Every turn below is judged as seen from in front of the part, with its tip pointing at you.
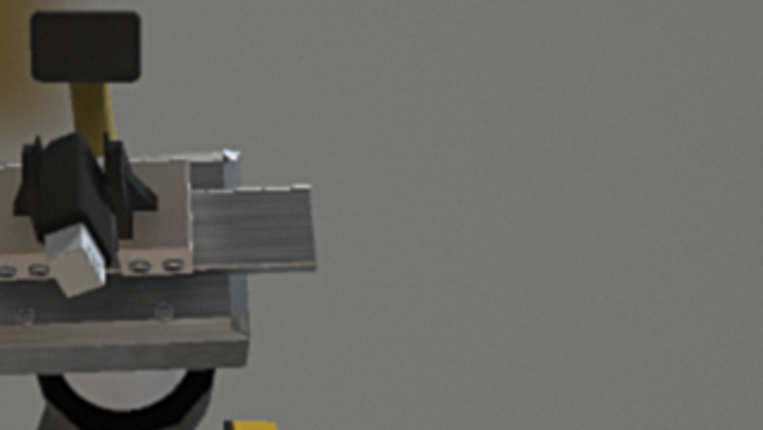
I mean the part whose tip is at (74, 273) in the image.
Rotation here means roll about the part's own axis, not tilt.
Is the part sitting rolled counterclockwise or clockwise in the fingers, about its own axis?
counterclockwise
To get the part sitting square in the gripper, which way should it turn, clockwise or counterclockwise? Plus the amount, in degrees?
19° clockwise
